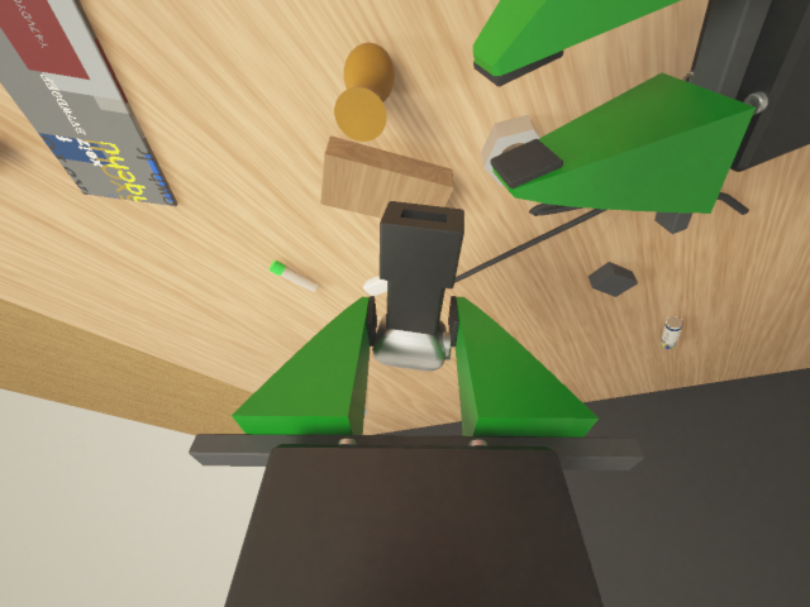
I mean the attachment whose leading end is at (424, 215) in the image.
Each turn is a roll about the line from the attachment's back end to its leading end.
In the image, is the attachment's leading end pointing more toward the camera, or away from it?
toward
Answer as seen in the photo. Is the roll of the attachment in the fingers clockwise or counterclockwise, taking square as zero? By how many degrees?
clockwise, 7°
